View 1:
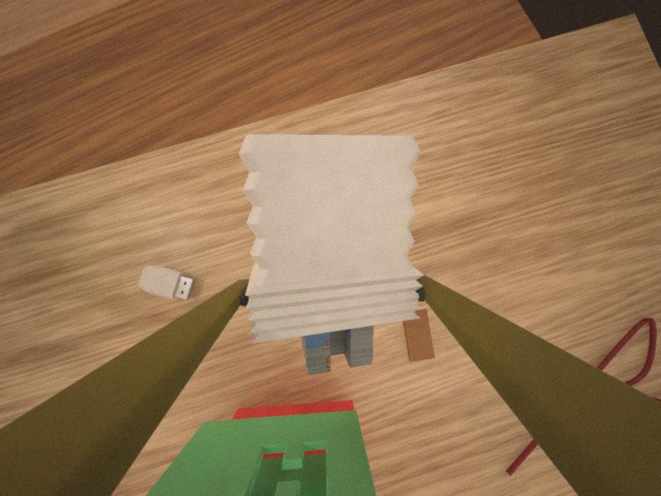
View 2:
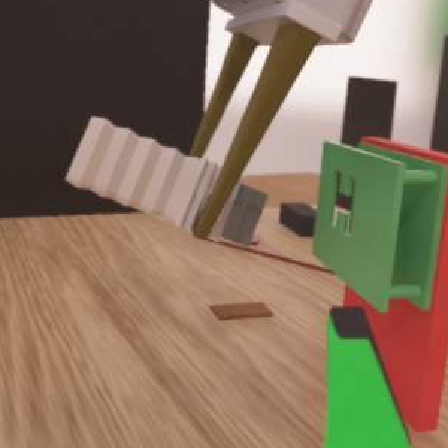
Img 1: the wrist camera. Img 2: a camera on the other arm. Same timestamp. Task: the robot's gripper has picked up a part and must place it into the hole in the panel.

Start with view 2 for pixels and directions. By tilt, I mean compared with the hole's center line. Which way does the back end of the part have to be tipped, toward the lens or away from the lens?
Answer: Away from the lens
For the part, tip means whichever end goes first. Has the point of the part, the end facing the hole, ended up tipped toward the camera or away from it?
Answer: Away from it
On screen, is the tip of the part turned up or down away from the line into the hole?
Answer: down
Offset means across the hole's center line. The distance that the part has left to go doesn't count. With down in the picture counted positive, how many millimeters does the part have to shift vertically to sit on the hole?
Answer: -8 mm
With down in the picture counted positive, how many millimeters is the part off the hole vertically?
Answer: 8 mm
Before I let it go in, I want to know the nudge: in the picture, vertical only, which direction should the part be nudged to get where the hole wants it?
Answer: Up
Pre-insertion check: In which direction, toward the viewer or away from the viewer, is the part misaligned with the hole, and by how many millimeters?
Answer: Away from the viewer, 20 mm
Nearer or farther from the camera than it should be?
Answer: farther
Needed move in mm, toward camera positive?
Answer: 20 mm
